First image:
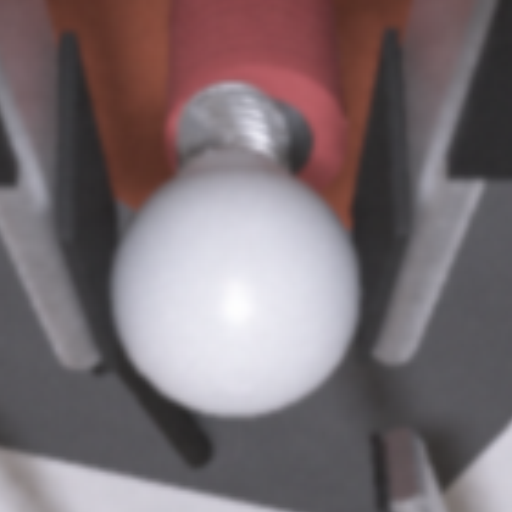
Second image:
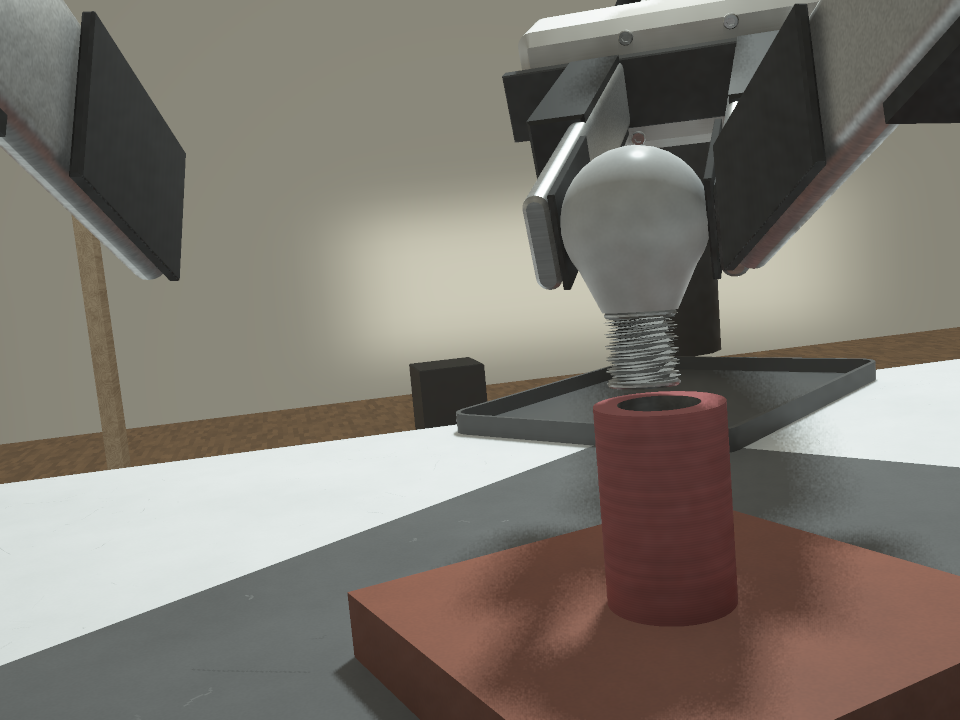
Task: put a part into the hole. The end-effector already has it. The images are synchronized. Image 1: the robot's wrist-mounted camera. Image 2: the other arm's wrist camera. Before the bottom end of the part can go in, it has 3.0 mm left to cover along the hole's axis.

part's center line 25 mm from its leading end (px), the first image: (234, 232)
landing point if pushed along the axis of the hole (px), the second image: (644, 398)
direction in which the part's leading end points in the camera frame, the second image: [0.07, 1.00, 0.06]
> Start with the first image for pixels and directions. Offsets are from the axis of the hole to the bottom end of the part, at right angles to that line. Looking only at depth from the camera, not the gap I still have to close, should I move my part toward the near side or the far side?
Toward the far side.
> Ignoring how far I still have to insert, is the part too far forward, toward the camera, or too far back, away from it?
It's too far forward.
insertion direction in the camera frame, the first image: [-0.03, -0.81, 0.58]
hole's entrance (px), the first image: (256, 144)
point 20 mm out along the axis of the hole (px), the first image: (260, 231)
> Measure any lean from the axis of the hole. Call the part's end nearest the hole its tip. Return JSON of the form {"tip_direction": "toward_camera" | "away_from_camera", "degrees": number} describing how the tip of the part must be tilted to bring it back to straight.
{"tip_direction": "toward_camera", "degrees": 4}
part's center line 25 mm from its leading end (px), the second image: (637, 275)
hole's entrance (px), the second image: (658, 403)
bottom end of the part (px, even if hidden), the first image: (231, 127)
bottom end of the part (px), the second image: (643, 385)
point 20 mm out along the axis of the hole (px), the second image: (652, 312)
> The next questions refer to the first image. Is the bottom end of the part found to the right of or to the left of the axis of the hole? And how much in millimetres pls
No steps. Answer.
left, 4 mm
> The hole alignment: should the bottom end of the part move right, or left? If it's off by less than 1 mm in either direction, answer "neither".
right
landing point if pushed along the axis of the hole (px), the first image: (231, 115)
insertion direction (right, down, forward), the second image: [0.09, 0.99, 0.12]
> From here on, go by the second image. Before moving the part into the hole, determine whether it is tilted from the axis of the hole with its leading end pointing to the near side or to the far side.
near side
